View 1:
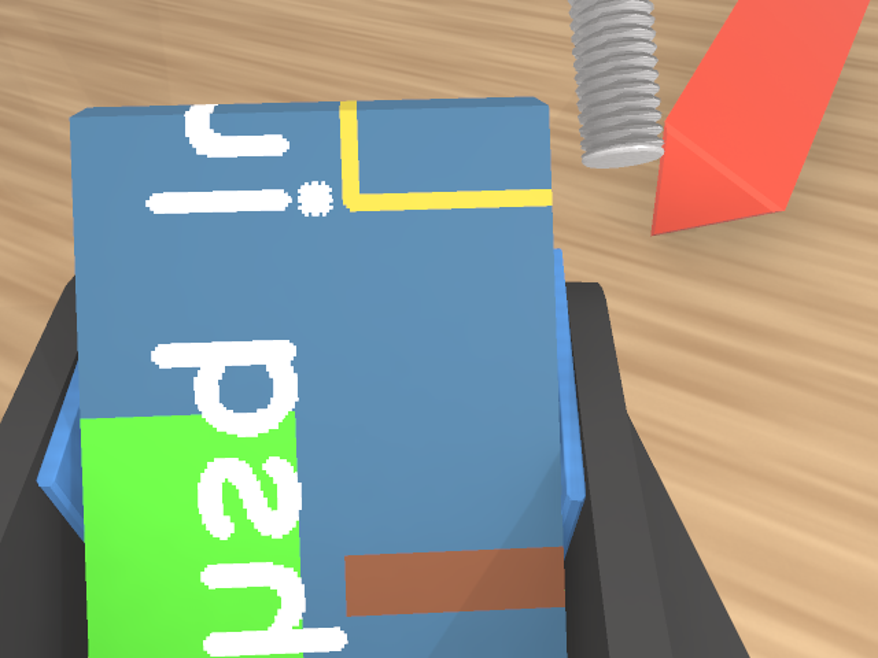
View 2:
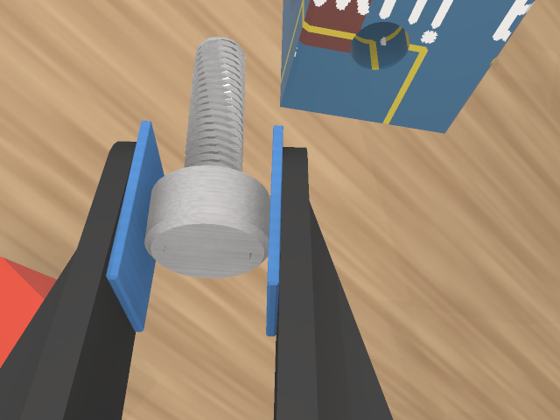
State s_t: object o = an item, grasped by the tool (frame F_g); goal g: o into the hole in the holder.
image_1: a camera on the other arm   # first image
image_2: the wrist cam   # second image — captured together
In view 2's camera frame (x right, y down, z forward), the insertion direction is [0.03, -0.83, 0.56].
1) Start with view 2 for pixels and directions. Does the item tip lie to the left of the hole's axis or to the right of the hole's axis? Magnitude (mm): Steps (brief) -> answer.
Tip at (220, 55), hole at (379, 46)
Gap along the axis ≈ 0.4 mm
Pushed straight in, it lands at (220, 54)
Its miss has a component of 159.2 px to the left
Scale that way ≈ 5.17 px/mm
Offset = 159.2 / 5.17 = 30.8 mm
Answer: left, 30.8 mm

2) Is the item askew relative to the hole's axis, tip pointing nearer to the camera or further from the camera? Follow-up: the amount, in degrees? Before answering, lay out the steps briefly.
If it were straight, the item would be seen about 40° from end-on
It's seen about 41° from end-on
Its rear end leans 41 - 40 = 1° further from the camera, so its tip points nearer to the camera
Answer: nearer, 1°

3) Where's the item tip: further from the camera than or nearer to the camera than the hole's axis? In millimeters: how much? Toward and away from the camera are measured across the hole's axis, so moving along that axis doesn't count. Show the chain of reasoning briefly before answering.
View 2: tip at (220, 55), hole at (379, 46)
View 1: tip at (622, 160), hole at (371, 154)
Let g be the gap along the axis, d the offset away from view 2's camera, and s the offset to the right in view 2
s ≈ -30.8 mm
In view 2 it looks -4.1 mm out along the axis: 0.63 g + 0.76 d + 0.17 s = -4.1
In view 1 it looks -1.2 mm out along the axis: 0.98 g - 0.2 d + 0.04 s = -1.2
Solving: g = 0.3 mm, d = 1.3 mm
Answer: further, 1.3 mm

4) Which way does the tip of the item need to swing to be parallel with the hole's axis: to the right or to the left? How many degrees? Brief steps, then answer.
Tip at (220, 55)
30 mm back along its center line: (212, 178)
If it were straight, that would be at (204, 176)
The difference has a component of 7.2 px to the right
At about 6.03 px/mm, that's 7.2 / 6.03 = 1.2 mm
Its rear end leans asin(1.2 / 30) = 2° that way, so its tip points to the left
Answer: right, 2°
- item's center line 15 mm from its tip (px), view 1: (612, 35)
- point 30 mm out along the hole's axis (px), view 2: (395, 169)
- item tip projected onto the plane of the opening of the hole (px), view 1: (622, 163)
